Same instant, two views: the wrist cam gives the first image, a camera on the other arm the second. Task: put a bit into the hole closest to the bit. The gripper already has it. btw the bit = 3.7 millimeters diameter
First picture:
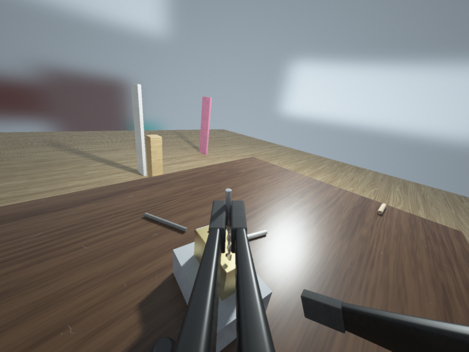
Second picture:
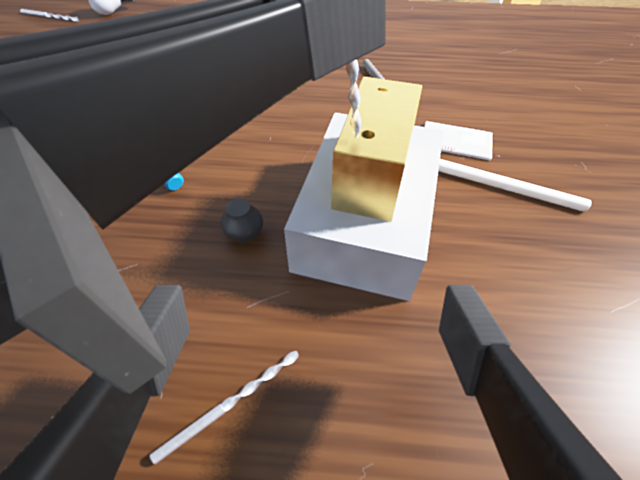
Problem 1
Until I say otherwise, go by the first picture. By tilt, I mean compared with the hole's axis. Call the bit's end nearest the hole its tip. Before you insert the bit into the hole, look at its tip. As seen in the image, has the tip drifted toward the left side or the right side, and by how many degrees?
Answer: The right side, 7 degrees
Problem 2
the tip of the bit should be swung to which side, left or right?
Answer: left
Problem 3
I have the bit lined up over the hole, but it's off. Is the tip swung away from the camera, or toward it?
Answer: Away from the camera.
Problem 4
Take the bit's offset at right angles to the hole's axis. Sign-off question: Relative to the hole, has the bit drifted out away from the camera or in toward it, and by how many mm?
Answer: In toward the camera, 6 mm
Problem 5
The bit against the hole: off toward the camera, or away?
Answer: toward the camera
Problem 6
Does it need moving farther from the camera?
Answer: Yes.
